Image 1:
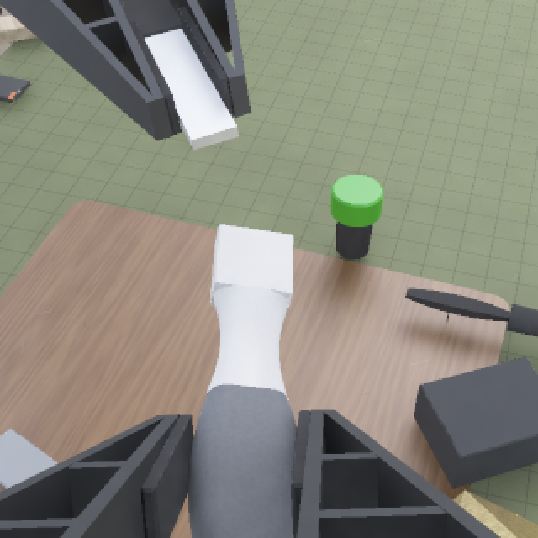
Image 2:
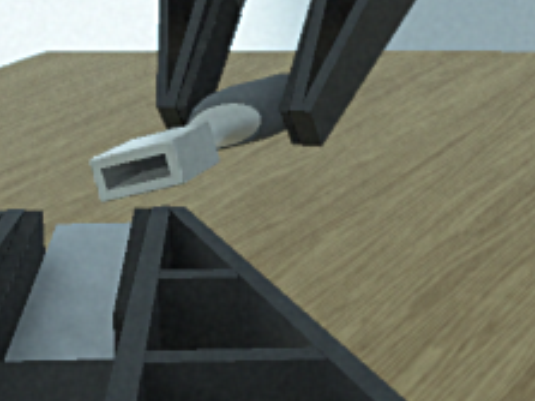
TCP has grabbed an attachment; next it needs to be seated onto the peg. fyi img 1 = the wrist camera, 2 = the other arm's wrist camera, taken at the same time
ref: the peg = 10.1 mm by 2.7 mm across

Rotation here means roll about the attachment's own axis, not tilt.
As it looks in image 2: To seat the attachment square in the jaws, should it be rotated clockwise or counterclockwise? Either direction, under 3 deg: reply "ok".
Clockwise
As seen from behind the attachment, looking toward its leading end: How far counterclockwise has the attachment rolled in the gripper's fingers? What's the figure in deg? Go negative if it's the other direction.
-15
